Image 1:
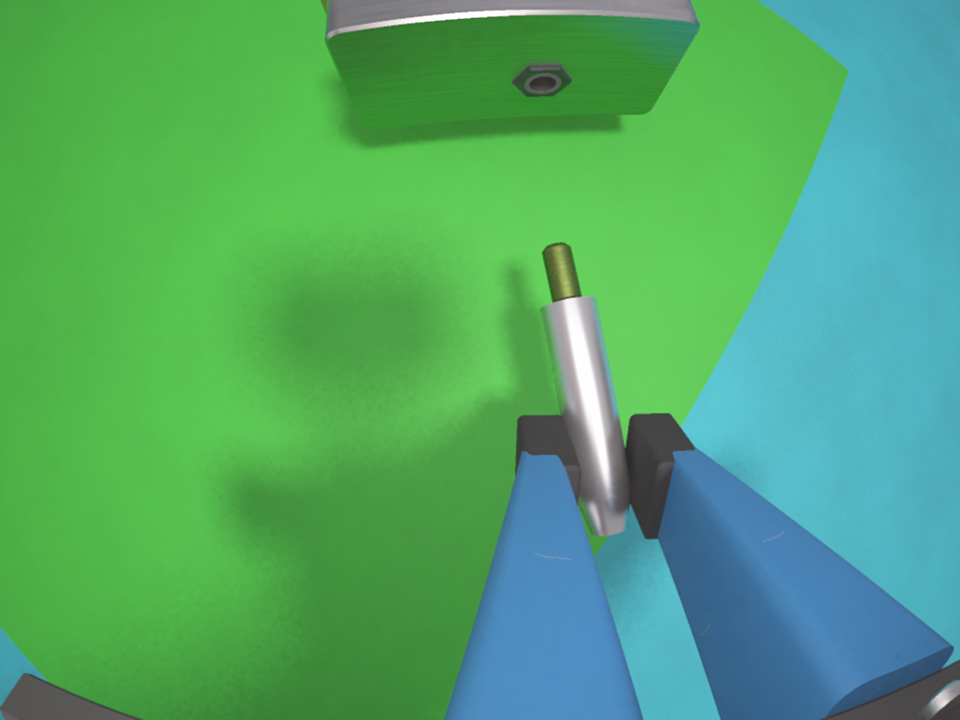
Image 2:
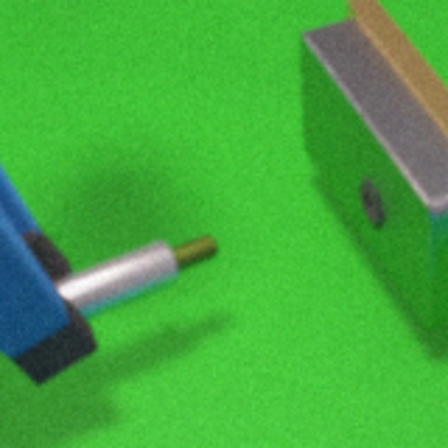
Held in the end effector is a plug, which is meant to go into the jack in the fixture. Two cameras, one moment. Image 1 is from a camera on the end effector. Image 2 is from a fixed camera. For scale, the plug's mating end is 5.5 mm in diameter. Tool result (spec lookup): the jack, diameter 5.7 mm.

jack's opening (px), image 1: (542, 83)
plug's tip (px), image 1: (555, 245)
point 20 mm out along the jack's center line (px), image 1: (556, 168)
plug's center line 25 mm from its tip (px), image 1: (583, 380)
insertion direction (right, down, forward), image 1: [-0.09, -0.99, 0.07]
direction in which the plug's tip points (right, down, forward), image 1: [-0.18, -0.98, 0.08]
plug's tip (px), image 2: (214, 244)
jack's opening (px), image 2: (369, 204)
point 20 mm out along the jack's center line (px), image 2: (286, 231)
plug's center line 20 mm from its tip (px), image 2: (129, 278)
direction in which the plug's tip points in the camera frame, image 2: [0.85, -0.31, 0.42]
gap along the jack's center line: 36.0 mm
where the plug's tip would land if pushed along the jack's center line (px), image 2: (364, 195)
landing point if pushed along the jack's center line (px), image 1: (532, 82)
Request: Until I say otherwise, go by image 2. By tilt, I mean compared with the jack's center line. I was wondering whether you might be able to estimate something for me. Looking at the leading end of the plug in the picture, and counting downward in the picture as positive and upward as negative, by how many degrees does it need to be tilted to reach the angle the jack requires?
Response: +3.3°
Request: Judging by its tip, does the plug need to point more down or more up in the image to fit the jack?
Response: down
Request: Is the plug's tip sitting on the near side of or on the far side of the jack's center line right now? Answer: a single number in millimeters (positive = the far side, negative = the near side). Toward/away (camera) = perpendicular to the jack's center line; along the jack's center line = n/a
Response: 1.1
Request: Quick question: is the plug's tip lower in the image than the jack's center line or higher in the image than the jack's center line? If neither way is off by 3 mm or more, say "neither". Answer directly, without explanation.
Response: neither
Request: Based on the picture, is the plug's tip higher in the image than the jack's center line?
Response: yes
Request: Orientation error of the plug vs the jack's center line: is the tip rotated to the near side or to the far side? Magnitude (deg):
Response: 4.4 deg to the far side
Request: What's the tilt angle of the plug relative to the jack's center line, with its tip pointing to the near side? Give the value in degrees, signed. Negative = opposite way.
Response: -4.4
